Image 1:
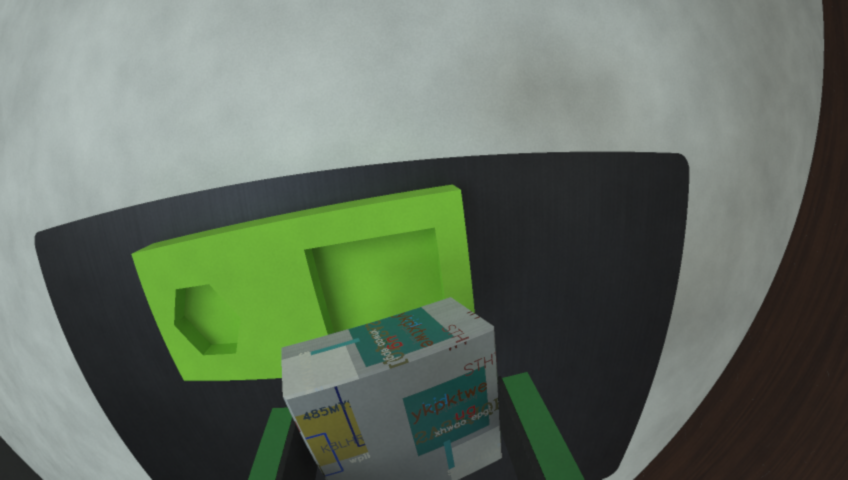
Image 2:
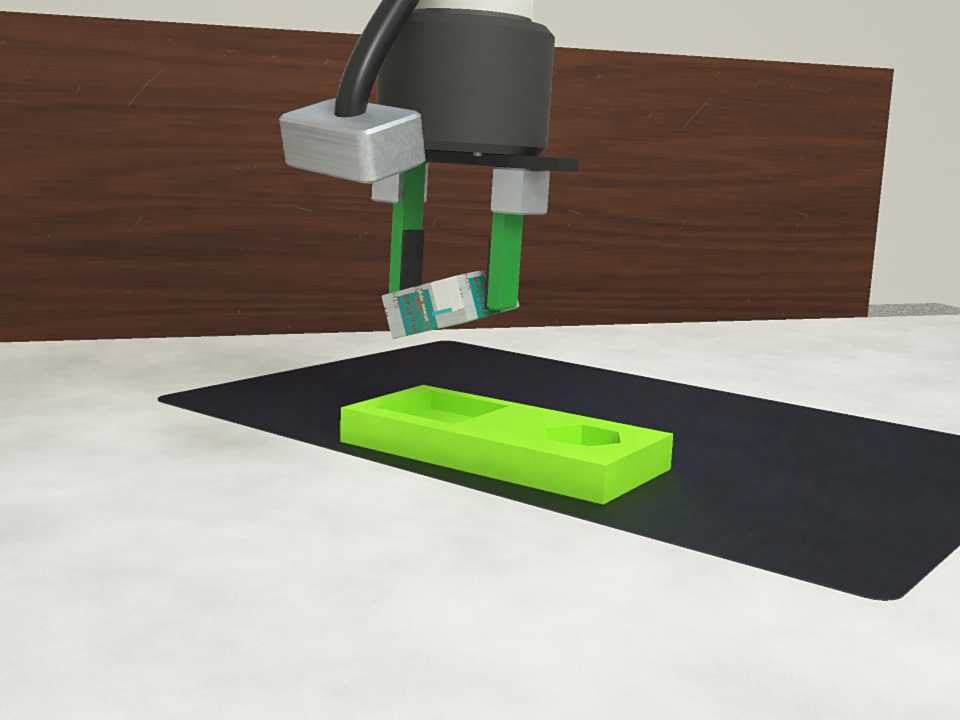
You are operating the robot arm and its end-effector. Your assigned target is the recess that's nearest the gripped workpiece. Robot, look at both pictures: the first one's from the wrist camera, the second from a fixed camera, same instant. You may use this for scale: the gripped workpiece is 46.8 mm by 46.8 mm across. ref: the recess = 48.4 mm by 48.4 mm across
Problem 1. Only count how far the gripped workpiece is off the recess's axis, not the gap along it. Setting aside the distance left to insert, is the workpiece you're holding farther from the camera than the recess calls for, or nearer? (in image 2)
Farther

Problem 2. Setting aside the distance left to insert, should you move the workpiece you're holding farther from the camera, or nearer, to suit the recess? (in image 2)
Nearer

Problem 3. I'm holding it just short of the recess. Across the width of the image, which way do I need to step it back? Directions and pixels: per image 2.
To the left.

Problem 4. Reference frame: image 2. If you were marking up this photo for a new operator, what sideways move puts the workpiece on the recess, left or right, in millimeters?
Left, 5.5 mm

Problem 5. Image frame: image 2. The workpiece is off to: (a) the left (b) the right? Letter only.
b

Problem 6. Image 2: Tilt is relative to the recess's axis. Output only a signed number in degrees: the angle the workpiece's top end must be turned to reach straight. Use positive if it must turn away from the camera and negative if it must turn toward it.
-9

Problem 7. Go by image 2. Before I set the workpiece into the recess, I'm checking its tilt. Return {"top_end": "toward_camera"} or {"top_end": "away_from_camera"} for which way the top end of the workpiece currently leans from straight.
{"top_end": "away_from_camera"}

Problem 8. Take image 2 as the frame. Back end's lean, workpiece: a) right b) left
b
